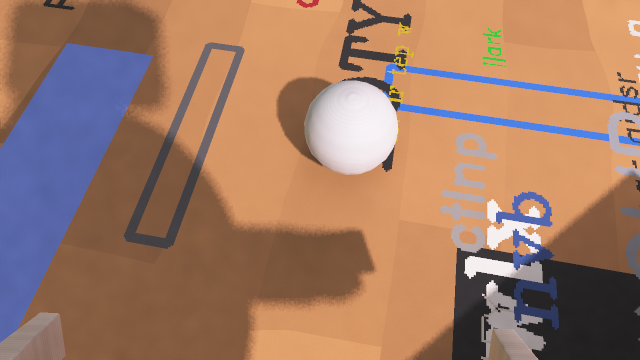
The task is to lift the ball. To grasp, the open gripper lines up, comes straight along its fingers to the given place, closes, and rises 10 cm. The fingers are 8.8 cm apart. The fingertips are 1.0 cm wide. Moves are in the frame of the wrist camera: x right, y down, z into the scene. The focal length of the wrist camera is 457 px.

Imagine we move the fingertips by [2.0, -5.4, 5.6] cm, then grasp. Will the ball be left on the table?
No
